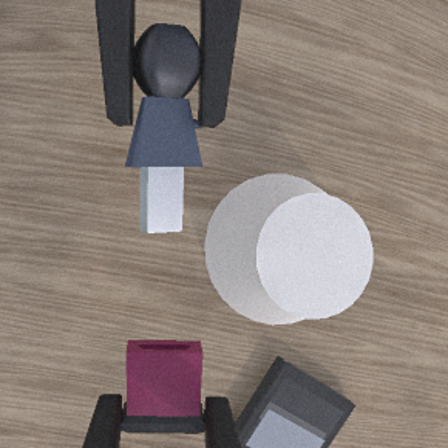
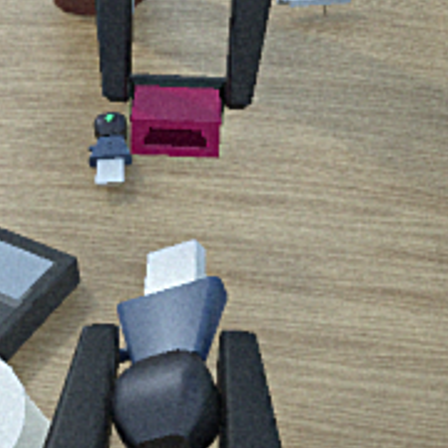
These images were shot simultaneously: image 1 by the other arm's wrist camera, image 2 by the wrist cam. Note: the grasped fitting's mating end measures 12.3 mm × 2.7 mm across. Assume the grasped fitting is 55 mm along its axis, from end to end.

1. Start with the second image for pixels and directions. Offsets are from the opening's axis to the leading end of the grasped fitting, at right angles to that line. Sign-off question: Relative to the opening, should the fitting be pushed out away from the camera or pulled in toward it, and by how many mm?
In toward the camera, 10.6 mm
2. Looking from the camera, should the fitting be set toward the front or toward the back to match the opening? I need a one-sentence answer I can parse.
It should be set toward the front.
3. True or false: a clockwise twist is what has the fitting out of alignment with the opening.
False
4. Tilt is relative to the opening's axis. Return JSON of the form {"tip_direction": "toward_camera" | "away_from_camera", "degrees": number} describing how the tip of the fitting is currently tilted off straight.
{"tip_direction": "away_from_camera", "degrees": 2}
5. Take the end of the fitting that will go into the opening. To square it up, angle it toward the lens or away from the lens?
Toward the lens
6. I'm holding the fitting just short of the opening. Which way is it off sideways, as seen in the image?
Right.
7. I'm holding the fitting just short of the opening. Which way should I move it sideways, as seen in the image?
Left.
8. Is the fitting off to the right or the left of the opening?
It's off to the right.
